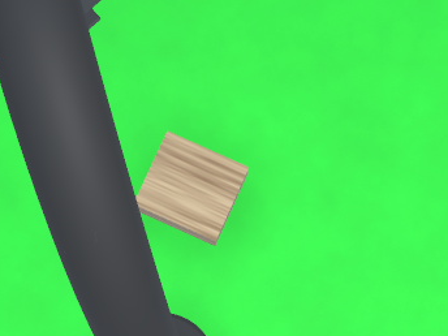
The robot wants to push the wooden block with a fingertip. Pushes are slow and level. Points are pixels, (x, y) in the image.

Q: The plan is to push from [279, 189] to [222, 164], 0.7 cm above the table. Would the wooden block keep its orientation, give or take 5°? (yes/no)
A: no
